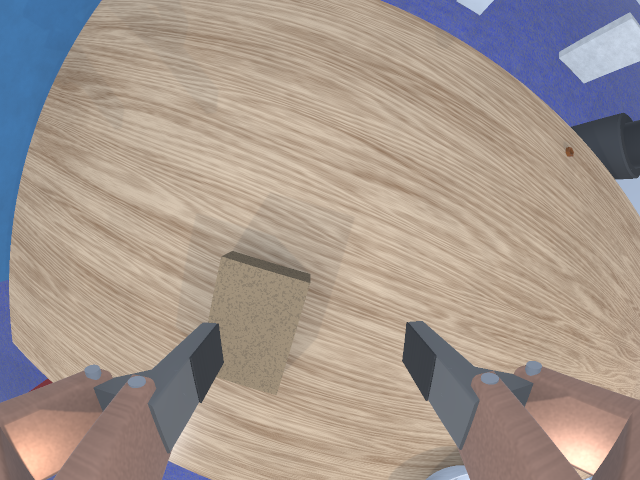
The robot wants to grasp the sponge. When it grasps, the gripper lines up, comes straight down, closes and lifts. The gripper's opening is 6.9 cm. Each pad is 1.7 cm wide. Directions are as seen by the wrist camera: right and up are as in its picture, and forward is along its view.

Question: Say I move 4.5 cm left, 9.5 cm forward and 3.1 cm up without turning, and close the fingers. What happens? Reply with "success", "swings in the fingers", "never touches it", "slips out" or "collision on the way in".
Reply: slips out

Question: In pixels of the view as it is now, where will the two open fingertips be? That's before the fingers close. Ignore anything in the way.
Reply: (206, 250) and (300, 250)
